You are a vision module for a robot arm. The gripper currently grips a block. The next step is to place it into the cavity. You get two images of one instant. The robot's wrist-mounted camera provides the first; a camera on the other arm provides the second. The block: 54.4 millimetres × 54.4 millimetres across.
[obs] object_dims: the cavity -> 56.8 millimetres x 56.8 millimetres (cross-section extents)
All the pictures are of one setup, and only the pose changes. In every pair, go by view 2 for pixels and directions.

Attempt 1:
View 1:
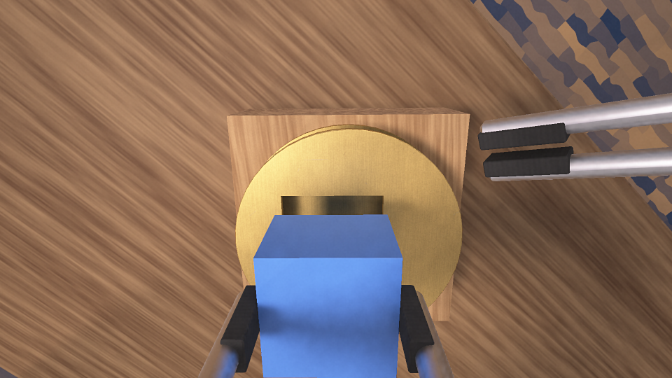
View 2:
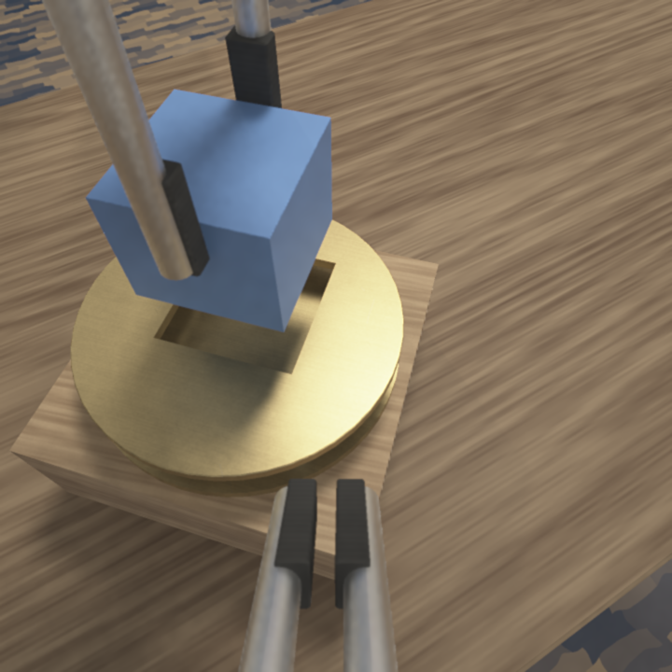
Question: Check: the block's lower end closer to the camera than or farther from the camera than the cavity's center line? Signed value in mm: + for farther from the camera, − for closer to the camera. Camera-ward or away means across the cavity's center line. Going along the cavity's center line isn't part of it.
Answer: 0.0

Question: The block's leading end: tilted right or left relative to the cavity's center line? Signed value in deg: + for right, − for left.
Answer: 0

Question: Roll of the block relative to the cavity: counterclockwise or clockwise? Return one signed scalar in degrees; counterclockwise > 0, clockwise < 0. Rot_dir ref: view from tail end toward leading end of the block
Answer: 0

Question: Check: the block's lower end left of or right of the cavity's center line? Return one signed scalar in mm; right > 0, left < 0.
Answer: 0.0
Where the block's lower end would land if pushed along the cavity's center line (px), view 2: x=249, y=298

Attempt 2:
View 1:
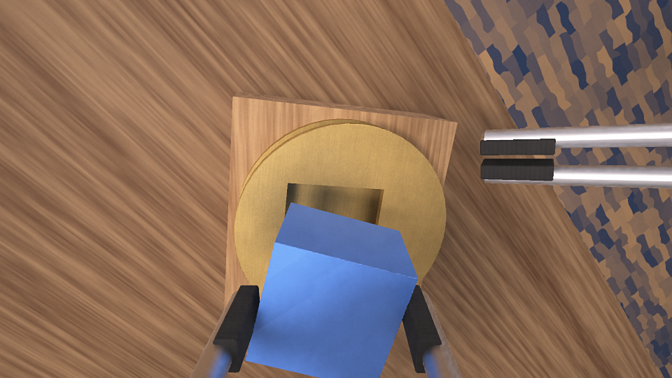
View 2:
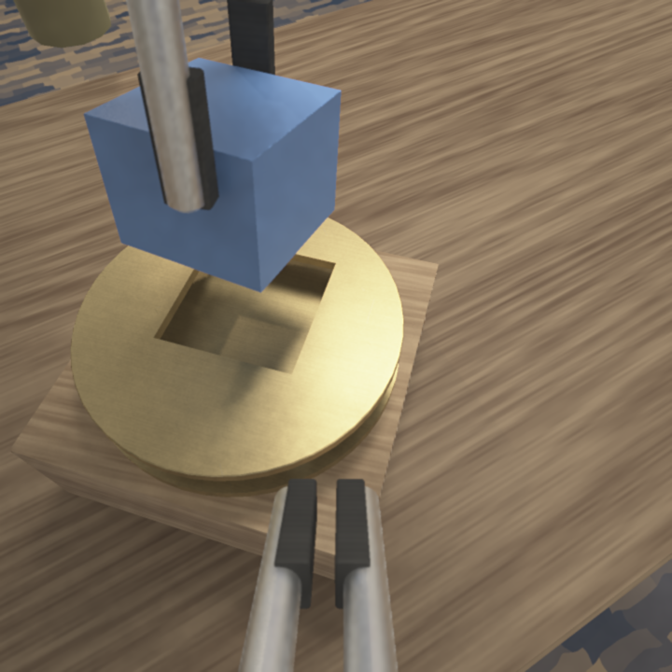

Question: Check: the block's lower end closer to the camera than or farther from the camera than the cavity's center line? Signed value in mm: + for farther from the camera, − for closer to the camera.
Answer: 6.6

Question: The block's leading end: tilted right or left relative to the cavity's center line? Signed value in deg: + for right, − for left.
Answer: -6

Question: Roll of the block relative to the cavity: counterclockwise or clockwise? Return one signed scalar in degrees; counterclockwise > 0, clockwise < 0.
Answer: -8
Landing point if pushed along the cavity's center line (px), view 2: x=247, y=286

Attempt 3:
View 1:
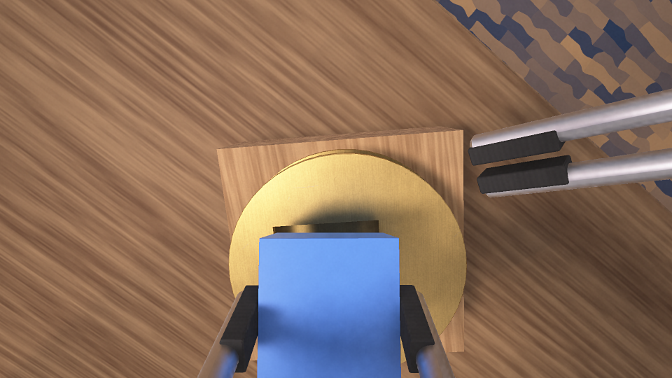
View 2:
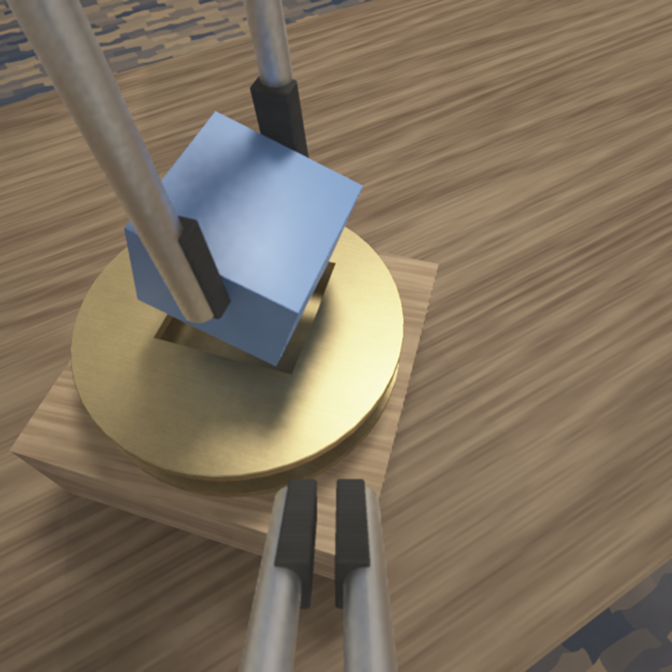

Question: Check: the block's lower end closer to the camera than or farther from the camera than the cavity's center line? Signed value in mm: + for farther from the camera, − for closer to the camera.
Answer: -0.5

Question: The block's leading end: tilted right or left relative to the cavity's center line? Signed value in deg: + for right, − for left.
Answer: -11

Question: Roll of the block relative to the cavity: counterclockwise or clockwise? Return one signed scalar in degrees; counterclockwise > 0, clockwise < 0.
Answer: -4

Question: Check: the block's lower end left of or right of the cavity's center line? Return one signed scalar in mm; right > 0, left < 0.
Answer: -0.9
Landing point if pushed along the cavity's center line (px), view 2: x=247, y=300

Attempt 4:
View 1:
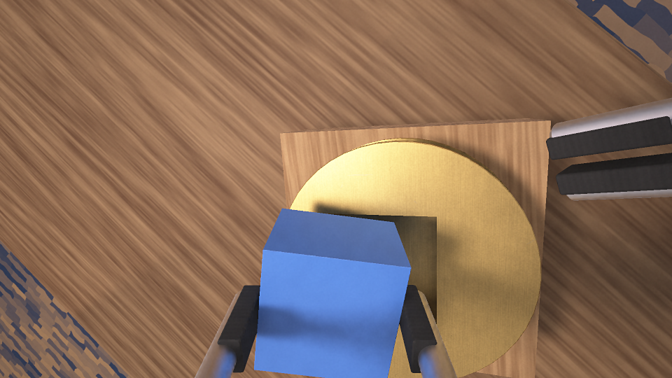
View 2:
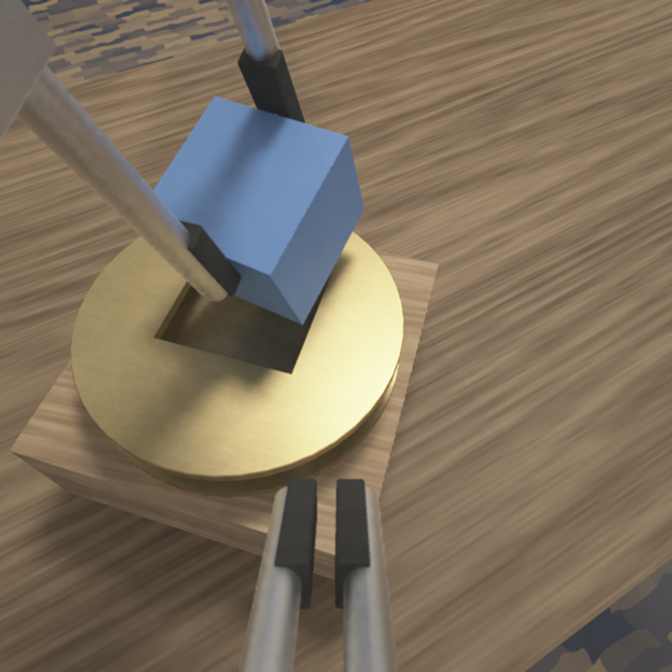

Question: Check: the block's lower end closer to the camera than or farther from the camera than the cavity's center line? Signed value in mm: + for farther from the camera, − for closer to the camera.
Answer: 17.4

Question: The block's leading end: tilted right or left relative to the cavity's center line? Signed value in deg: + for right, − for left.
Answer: 13

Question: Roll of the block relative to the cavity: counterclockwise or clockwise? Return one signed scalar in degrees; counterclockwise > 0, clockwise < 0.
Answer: -12

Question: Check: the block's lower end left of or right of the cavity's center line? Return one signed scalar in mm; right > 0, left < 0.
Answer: 14.9
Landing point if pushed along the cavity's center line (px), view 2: x=279, y=261

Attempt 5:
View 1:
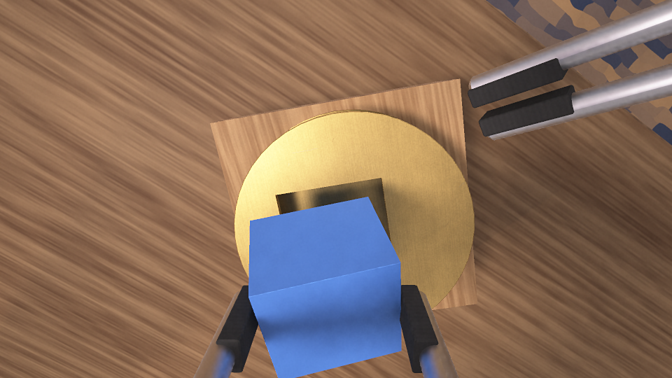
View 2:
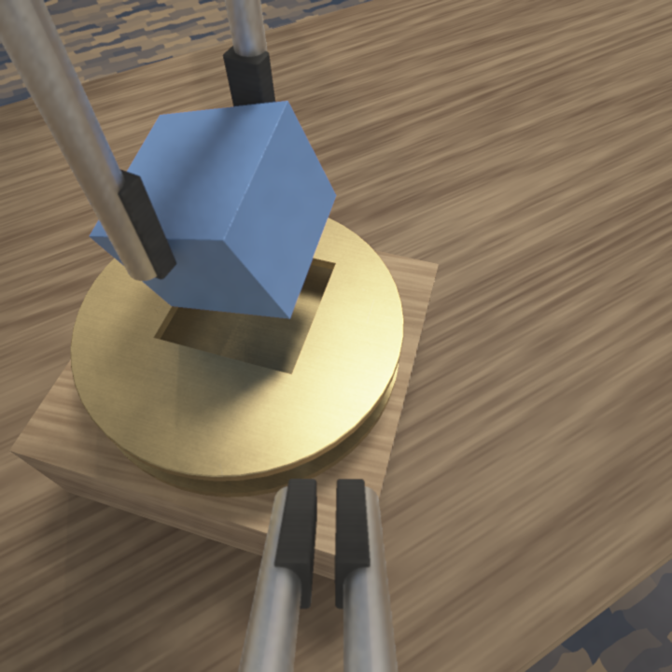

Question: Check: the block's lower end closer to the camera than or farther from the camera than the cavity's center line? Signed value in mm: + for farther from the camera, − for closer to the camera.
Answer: 7.5

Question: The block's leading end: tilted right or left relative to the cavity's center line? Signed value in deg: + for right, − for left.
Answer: 21

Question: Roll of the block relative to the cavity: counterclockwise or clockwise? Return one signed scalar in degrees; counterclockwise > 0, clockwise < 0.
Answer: -2

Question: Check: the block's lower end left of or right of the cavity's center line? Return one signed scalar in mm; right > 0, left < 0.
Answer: 5.4
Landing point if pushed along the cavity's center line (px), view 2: x=259, y=282

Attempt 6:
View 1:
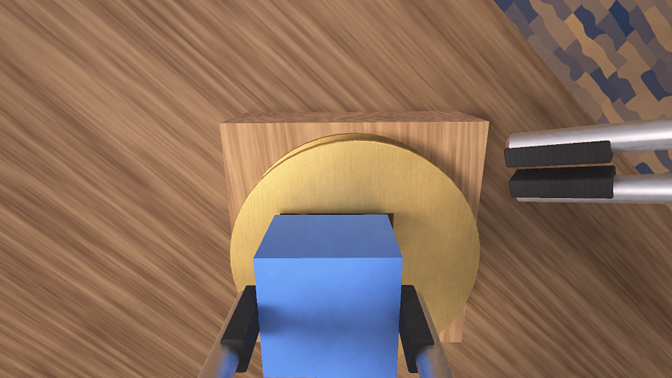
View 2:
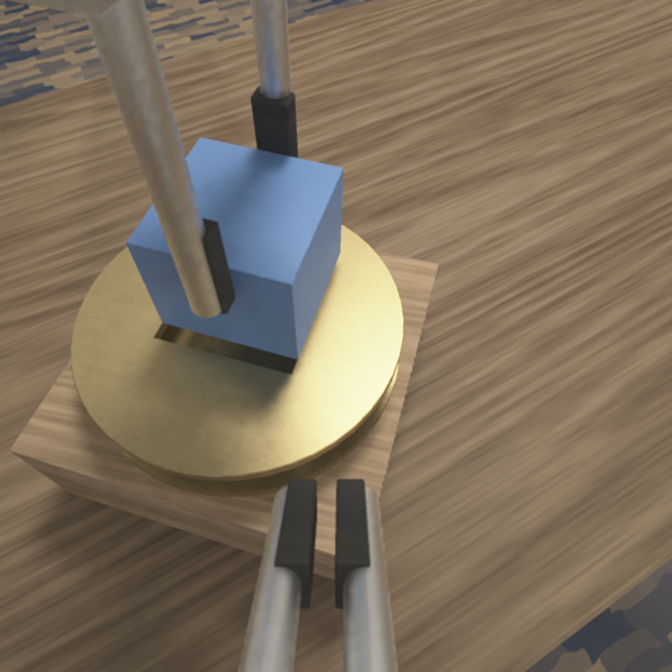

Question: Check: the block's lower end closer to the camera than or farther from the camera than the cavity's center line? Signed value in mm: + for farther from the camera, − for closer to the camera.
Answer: 0.9

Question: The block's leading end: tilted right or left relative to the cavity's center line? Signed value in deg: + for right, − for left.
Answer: -1

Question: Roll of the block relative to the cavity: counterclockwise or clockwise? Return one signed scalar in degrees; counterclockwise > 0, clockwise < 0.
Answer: 0

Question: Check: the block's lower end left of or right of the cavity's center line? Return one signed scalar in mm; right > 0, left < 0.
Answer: 3.7
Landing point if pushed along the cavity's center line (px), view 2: x=257, y=295
